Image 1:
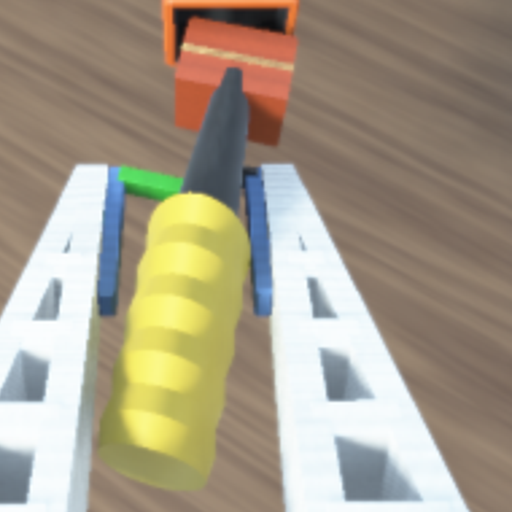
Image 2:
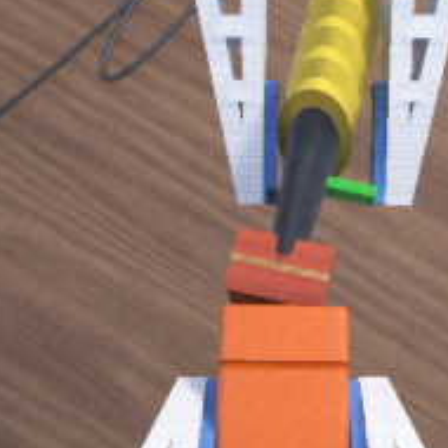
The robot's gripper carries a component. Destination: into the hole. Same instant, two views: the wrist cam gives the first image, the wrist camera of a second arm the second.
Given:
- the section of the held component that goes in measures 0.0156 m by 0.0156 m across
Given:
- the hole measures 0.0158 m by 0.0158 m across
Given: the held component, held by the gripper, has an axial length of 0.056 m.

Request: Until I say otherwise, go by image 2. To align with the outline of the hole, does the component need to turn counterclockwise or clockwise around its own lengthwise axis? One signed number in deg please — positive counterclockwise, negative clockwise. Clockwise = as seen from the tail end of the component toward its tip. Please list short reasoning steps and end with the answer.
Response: Across its tip, its midline runs from (229, 298) to (317, 319)
Matched to the hole, that would run from (229, 298) to (317, 319)
So it's rolled about 0°
Final answer: 0
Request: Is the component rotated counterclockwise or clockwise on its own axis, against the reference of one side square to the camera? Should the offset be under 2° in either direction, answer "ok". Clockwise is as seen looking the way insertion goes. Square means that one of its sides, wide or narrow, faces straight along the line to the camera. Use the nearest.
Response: clockwise
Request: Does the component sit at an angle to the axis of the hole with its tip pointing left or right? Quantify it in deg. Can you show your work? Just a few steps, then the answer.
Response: Tip at (273, 308)
50 mm back along its center line: (337, 48)
If it were straight, that would be at (277, 42)
The difference has a component of 59.7 px right
At about 5.41 px/mm, that's 59.7 / 5.41 = 11.0 mm
Its tail end leans asin(11.0 / 50) = 13° that way, so its tip points left
Final answer: left, 13°
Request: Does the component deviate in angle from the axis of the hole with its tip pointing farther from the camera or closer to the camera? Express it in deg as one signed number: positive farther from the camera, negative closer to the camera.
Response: +1
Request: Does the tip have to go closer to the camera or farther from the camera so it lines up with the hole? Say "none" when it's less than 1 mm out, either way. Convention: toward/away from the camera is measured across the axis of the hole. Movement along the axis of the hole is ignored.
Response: closer
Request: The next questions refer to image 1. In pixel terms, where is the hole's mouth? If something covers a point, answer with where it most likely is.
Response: (229, 36)
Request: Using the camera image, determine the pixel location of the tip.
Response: (241, 52)
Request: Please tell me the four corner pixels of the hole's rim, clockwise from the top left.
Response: (175, 8), (287, 7), (277, 61), (176, 62)
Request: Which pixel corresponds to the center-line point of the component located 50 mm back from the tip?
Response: (164, 413)
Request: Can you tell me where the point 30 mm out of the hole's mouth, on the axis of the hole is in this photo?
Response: (236, 236)
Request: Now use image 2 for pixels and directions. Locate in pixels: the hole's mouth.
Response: (284, 317)
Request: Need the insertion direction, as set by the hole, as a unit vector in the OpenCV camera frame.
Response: [-0.01, 0.95, -0.32]
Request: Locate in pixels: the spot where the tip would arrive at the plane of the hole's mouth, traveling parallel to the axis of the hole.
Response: (273, 319)
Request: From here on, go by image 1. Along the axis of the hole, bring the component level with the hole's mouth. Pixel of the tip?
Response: (241, 42)
